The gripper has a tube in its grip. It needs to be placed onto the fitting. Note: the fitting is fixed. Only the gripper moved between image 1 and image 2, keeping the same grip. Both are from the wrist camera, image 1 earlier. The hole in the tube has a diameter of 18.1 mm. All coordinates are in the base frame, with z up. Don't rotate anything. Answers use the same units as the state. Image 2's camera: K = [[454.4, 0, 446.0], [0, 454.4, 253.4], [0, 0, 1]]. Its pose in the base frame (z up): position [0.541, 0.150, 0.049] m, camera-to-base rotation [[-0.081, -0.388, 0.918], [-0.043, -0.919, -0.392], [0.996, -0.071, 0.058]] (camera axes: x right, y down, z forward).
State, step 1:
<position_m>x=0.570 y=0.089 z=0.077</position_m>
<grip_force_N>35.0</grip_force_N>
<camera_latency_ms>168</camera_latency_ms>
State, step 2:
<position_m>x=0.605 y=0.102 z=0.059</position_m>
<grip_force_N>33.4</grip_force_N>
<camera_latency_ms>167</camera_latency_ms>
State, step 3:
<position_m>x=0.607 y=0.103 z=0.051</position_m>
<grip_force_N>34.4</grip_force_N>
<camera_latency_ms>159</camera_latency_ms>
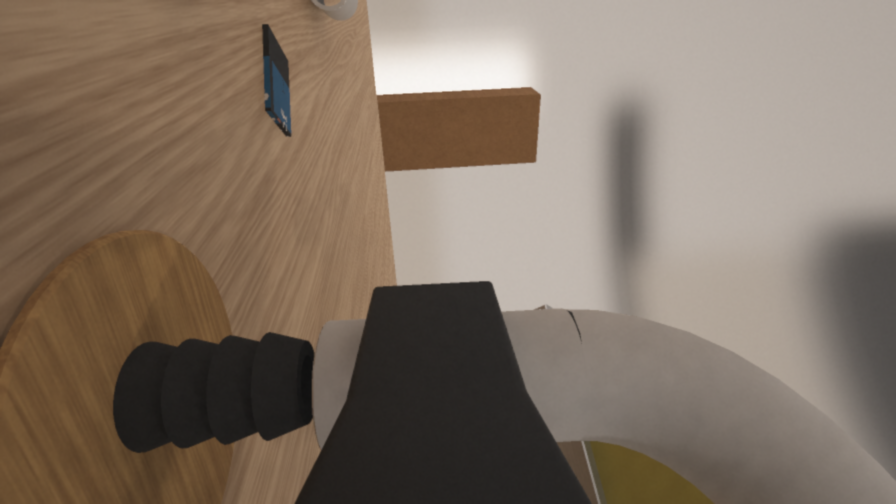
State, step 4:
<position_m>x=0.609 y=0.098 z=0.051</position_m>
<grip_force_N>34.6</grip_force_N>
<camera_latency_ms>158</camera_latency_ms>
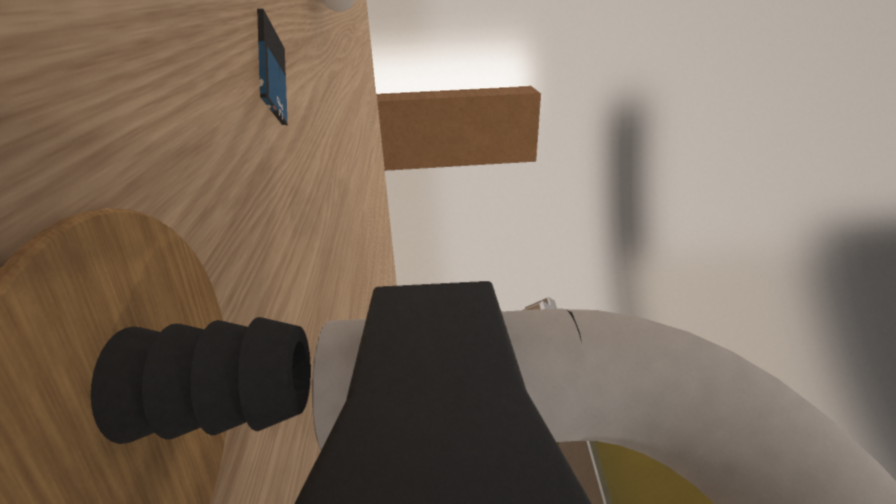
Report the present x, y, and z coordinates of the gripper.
x=0.609 y=0.098 z=0.051

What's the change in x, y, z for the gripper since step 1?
x=0.039 y=0.009 z=-0.026
